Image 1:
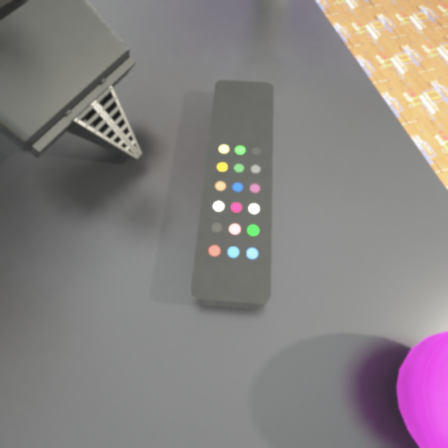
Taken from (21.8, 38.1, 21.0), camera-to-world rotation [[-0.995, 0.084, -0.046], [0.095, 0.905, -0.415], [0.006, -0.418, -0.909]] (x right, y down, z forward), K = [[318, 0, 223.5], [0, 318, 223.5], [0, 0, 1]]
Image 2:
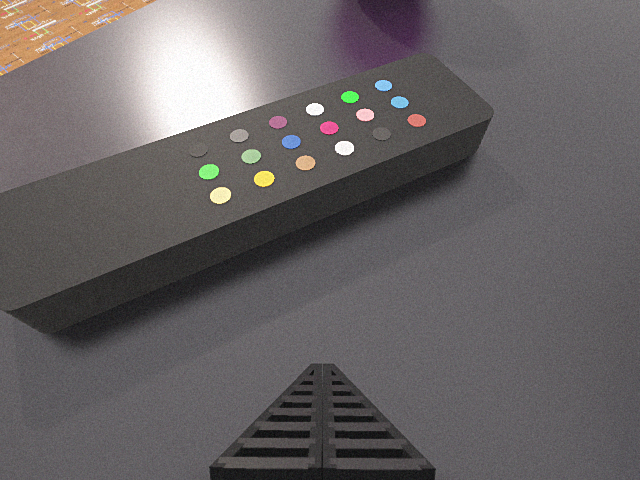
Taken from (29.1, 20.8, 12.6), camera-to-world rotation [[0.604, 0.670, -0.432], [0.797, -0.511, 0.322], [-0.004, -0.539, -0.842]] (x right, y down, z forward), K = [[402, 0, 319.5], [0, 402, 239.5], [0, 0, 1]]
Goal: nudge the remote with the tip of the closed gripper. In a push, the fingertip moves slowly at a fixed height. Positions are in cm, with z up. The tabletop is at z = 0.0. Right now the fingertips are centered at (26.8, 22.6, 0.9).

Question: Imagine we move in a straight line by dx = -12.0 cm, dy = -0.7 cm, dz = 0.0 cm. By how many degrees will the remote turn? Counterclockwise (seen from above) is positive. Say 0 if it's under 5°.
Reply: -36

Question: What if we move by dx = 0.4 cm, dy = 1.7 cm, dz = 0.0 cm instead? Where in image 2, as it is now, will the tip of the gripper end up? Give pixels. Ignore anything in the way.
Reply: (377, 351)
